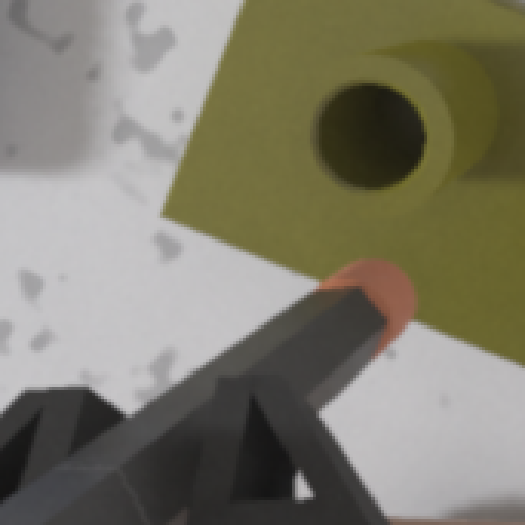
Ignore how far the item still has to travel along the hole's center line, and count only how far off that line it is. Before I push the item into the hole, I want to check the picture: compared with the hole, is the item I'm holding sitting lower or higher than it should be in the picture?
lower

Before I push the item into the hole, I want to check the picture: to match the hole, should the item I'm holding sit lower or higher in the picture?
higher

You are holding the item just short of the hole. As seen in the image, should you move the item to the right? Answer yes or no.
No

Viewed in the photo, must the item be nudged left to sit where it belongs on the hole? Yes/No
Yes
